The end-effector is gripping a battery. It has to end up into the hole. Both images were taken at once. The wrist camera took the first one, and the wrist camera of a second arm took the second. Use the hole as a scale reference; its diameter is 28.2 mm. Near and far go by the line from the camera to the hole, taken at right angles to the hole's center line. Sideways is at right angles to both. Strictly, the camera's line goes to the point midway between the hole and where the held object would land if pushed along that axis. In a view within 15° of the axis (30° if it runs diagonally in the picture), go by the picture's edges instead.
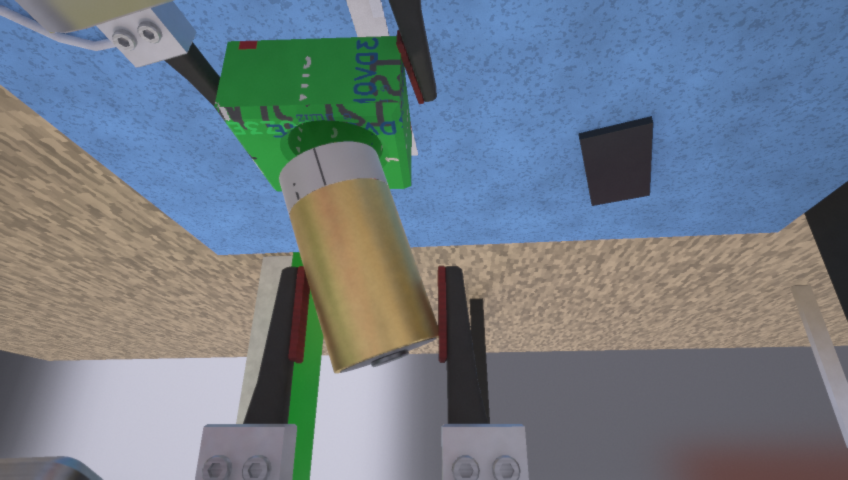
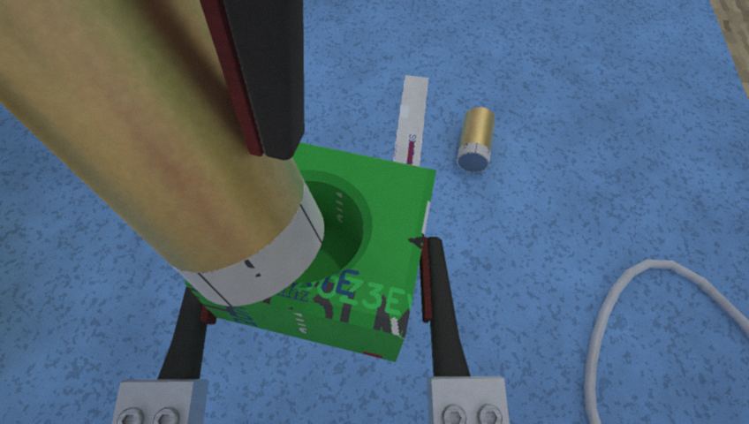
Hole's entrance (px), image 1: (335, 152)
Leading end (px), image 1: (329, 168)
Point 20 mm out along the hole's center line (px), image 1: (330, 213)
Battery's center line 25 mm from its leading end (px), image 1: (357, 256)
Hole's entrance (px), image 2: (304, 223)
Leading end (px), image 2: (259, 245)
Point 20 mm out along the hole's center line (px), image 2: (293, 170)
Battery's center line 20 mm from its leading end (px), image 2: (200, 166)
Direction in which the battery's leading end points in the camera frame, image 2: [0.25, 0.67, 0.70]
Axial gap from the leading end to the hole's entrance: 13.9 mm
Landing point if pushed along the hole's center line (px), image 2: (271, 275)
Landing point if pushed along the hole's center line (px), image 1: (333, 124)
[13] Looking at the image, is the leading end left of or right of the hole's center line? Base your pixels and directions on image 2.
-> Left
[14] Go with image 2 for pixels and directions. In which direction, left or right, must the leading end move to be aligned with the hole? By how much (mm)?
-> Right, 10.0 mm
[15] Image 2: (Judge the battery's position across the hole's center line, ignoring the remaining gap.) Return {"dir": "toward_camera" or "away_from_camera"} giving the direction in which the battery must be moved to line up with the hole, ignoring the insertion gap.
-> {"dir": "away_from_camera"}
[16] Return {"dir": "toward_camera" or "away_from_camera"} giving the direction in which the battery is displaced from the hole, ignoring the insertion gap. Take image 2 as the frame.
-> {"dir": "toward_camera"}
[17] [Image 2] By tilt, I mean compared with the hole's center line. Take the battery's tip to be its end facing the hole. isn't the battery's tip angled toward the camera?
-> yes
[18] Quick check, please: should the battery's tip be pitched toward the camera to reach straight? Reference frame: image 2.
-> No
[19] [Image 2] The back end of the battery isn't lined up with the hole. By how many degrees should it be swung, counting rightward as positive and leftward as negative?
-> +12°
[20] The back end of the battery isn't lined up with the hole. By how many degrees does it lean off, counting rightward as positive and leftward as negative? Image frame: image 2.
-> -12°
